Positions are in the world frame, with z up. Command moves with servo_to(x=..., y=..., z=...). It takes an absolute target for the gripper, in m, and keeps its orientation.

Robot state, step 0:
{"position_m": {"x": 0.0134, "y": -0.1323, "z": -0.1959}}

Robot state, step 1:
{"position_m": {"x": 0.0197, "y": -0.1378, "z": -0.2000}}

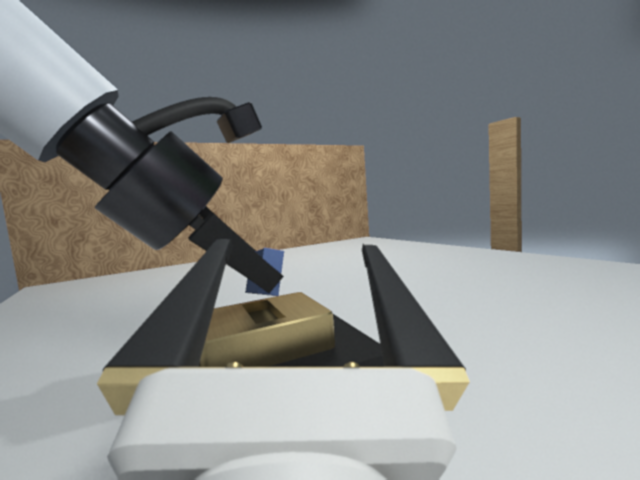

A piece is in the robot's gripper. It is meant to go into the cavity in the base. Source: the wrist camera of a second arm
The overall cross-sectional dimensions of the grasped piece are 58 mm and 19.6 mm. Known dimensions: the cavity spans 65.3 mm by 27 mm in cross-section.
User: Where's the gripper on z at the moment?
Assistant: -0.2000

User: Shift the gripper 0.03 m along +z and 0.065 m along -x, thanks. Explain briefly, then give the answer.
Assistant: Now at {"x": 0.0197, "y": -0.1378, "z": -0.2000}
Move by {"x": -0.0650, "y": 0.0000, "z": 0.0300}
x: 0.0197 - 0.0650 = -0.0453
y: -0.1378 + 0.0000 = -0.1378
z: -0.2000 + 0.0300 = -0.1700
Answer: servo_to(x=-0.0453, y=-0.1378, z=-0.1700)
